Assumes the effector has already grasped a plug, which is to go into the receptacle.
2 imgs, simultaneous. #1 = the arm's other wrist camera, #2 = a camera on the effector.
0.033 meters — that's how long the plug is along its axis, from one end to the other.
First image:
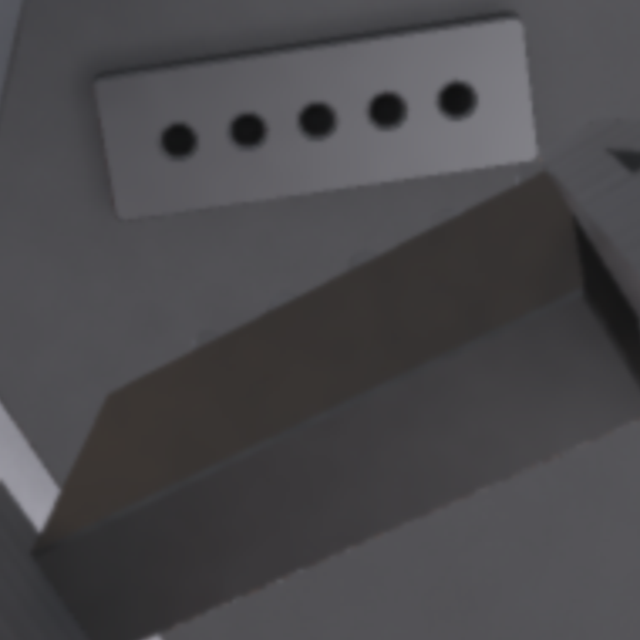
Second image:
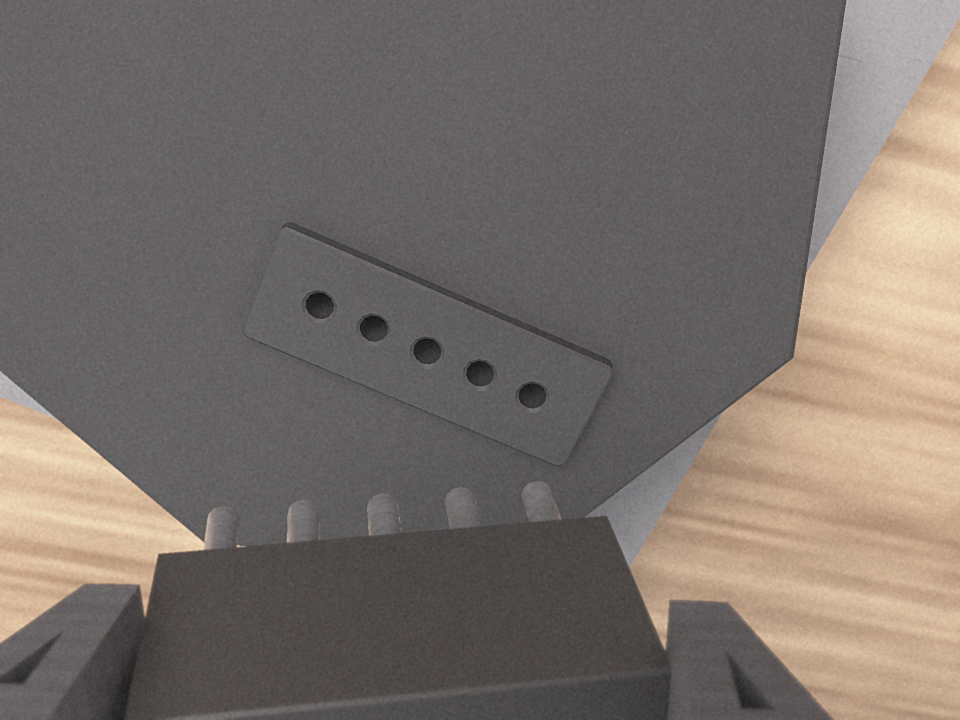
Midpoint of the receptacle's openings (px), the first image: (317, 121)
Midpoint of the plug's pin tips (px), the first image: (366, 267)
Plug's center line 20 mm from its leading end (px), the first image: (344, 387)
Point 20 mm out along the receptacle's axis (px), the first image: (332, 174)
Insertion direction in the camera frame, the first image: [0.00, -0.18, 0.98]
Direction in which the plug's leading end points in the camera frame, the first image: [0.19, -0.25, 0.95]
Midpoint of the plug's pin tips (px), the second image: (382, 506)
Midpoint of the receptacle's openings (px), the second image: (426, 352)
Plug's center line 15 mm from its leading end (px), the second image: (392, 598)
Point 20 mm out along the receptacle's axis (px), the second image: (410, 417)
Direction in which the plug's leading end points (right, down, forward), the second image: [-0.14, -0.44, 0.89]
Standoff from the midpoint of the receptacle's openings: 42.8 mm
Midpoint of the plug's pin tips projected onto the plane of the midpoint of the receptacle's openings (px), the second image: (425, 344)
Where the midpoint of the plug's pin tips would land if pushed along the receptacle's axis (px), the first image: (324, 128)
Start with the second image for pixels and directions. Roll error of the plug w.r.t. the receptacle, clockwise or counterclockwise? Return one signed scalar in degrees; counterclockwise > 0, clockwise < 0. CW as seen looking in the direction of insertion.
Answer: 24
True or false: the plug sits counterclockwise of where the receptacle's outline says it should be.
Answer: True.
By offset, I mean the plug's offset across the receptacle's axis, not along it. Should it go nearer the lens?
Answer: No
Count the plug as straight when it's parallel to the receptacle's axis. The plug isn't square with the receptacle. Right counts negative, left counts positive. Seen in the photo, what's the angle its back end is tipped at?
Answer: -11°
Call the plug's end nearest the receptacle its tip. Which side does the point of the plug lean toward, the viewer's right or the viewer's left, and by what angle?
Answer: The viewer's left, 11°
